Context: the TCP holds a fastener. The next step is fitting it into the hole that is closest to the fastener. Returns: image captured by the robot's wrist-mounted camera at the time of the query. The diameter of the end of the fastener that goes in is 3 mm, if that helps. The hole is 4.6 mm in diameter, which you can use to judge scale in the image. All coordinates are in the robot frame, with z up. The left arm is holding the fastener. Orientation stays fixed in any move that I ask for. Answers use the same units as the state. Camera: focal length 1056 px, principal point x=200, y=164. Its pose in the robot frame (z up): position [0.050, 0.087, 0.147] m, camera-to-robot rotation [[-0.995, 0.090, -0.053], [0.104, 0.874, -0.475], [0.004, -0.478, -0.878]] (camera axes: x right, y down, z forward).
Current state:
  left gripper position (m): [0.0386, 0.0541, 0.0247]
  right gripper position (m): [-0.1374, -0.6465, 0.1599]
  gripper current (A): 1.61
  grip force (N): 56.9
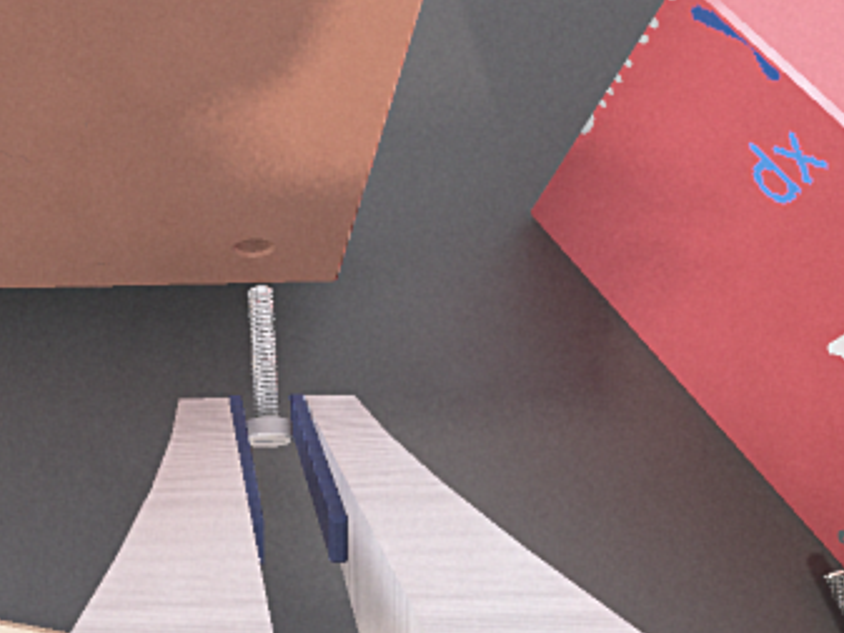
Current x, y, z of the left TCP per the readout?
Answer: [0.0386, 0.0541, 0.0247]
